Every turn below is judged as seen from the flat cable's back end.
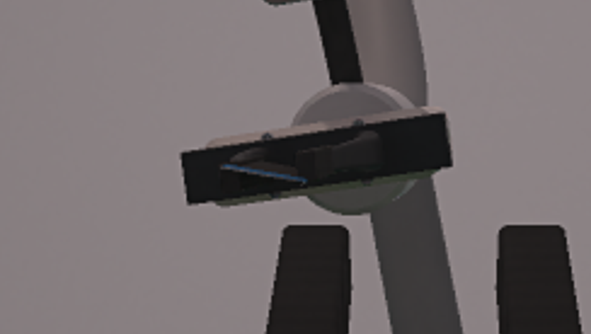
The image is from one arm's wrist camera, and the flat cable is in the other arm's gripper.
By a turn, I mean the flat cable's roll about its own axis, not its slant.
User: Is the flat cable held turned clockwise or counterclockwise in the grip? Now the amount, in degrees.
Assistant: Counterclockwise, 19°
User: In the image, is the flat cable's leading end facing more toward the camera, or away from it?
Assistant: Toward
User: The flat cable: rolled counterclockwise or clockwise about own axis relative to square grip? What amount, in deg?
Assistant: Counterclockwise, 19°
